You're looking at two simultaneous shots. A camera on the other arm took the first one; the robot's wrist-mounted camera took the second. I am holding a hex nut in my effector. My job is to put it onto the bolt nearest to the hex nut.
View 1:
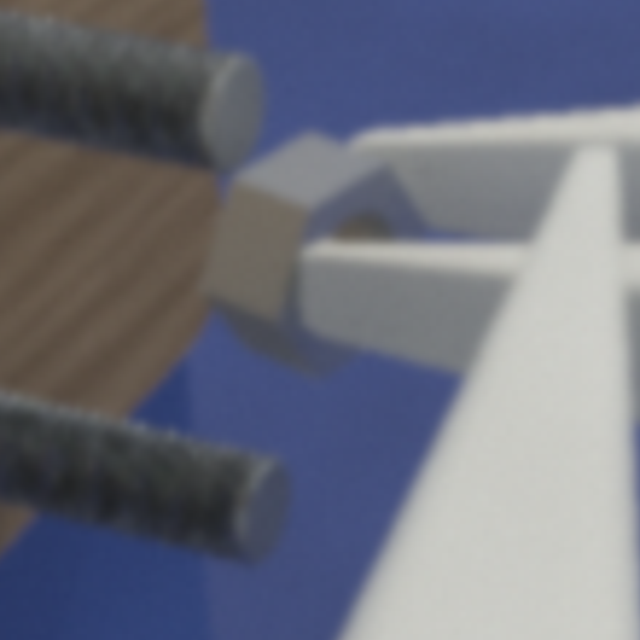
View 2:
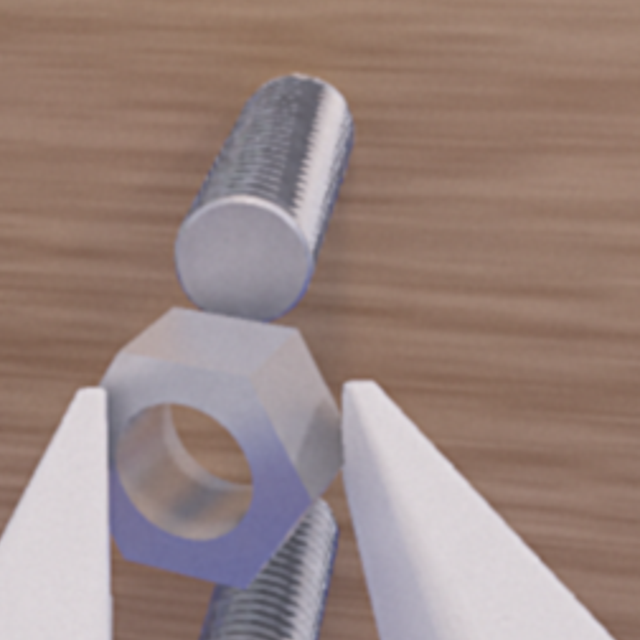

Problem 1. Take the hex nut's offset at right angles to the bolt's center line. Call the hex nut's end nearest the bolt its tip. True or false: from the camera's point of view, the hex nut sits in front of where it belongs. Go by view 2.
False
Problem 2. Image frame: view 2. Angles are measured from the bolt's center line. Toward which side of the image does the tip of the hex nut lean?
Right
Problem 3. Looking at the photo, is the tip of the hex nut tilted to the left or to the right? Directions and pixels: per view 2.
To the right.
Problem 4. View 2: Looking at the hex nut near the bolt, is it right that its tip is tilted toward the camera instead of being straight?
Yes
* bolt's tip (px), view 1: [238, 115]
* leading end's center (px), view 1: [274, 239]
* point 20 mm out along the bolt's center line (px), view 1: [430, 151]
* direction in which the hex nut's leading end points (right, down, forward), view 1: [-0.80, -0.29, 0.53]
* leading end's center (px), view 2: [235, 420]
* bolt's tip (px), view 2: [241, 263]
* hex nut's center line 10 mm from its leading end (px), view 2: [184, 471]
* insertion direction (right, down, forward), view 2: [0.24, -0.44, 0.87]
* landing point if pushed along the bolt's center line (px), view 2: [240, 405]
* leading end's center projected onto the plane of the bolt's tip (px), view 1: [247, 234]
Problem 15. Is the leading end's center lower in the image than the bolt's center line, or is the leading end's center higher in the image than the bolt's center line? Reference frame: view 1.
lower
